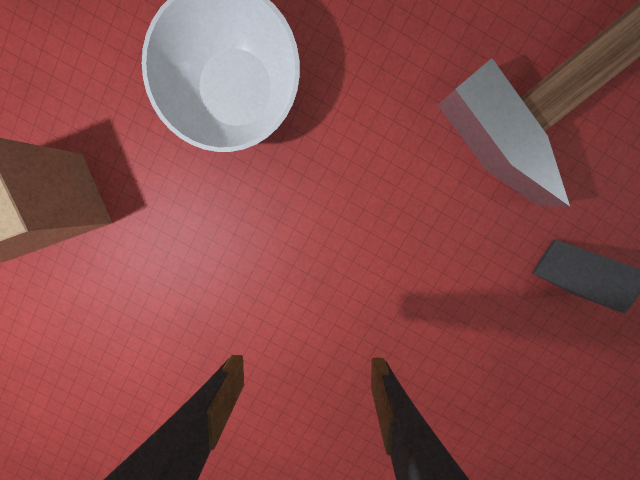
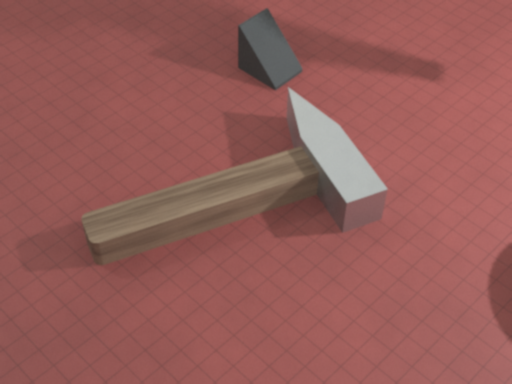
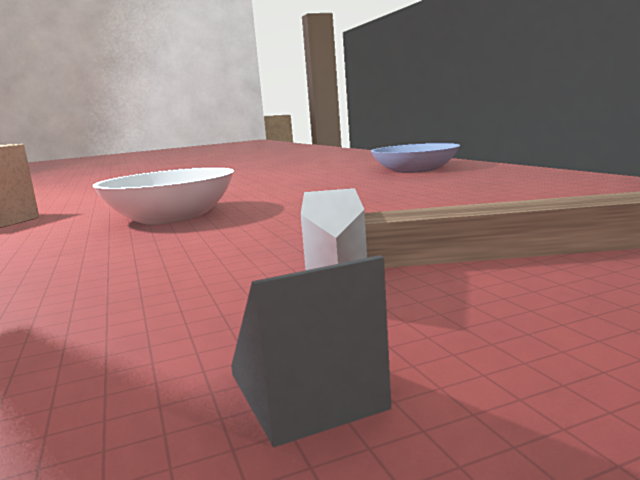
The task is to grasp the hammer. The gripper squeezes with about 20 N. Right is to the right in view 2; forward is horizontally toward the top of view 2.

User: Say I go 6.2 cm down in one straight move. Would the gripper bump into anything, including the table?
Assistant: No
